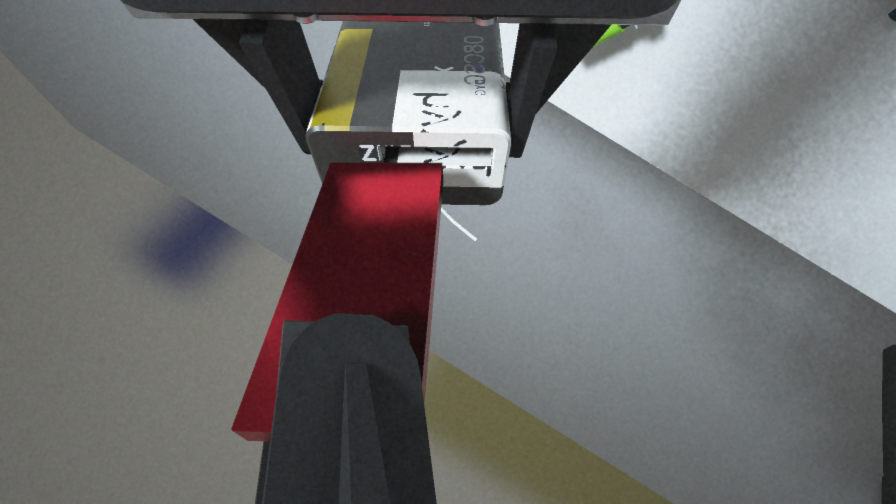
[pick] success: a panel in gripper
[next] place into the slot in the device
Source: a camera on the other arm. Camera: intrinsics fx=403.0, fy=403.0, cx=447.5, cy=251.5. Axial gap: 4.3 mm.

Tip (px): [387, 171]
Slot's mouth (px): [436, 157]
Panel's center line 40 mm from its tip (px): [358, 301]
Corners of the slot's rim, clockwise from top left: [379, 147], [493, 149], [491, 167], [382, 165]
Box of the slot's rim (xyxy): [379, 147, 493, 167]
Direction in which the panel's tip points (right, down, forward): [0.05, -0.77, 0.63]
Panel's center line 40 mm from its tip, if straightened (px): [367, 311]
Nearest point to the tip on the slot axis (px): [436, 169]
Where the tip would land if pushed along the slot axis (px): [389, 159]
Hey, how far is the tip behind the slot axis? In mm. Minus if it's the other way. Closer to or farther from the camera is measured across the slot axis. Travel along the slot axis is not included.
2.7
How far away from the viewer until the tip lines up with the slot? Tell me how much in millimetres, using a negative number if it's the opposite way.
-2.7
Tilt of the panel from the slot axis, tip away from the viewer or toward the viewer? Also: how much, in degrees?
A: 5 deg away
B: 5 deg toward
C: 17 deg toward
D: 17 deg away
A
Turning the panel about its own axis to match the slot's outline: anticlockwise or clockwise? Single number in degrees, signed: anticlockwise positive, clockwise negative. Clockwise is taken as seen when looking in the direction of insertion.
-3
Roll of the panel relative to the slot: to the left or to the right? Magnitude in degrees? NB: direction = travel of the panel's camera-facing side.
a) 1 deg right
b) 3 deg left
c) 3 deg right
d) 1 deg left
b
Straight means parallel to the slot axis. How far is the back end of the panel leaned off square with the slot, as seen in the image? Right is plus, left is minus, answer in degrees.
-2°
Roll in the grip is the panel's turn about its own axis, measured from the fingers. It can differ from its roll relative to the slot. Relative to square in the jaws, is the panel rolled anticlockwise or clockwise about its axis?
Anticlockwise
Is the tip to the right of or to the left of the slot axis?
Left
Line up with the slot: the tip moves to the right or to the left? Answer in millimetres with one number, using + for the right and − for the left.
12.4
